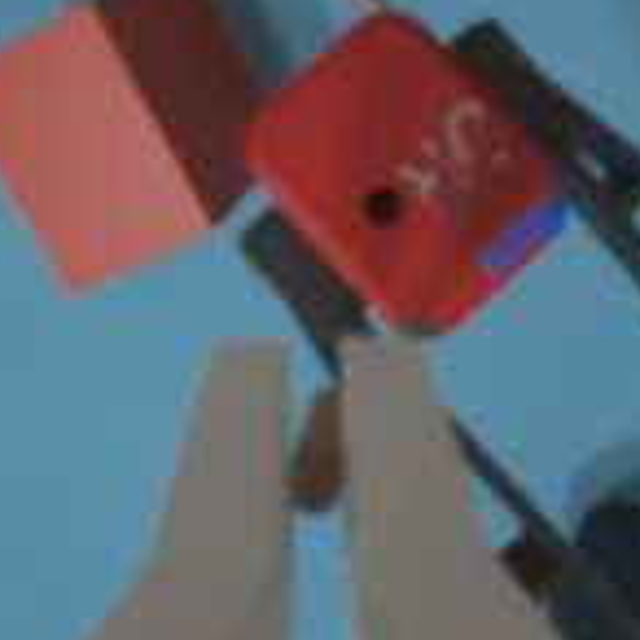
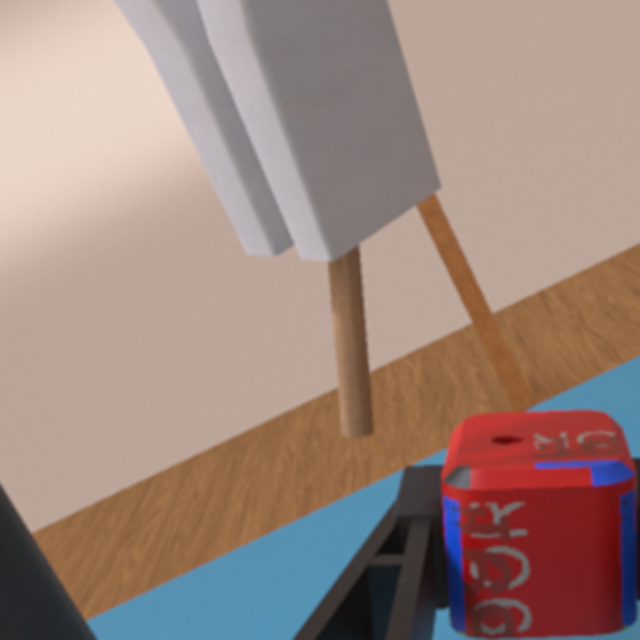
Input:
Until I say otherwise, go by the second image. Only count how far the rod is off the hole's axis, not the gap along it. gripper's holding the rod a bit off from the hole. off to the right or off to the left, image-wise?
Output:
to the left
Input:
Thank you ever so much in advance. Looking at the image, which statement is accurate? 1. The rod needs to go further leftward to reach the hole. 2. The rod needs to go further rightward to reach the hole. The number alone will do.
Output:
2
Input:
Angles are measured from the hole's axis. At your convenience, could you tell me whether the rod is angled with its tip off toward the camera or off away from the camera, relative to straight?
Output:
Toward
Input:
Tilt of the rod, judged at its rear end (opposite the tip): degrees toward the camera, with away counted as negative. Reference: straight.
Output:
-3°
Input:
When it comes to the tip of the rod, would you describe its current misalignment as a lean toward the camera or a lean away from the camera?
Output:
Toward
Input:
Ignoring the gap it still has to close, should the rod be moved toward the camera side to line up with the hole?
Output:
No
